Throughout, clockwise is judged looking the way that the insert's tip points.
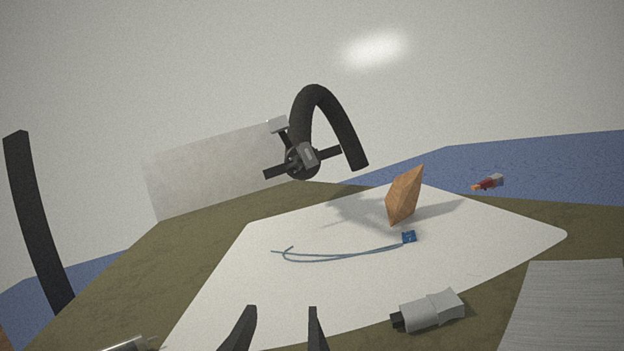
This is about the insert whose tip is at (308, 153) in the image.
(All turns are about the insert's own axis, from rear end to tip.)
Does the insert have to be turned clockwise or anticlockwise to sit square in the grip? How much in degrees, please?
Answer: anticlockwise, 7 degrees
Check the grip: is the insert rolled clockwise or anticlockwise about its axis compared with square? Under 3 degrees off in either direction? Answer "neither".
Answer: clockwise
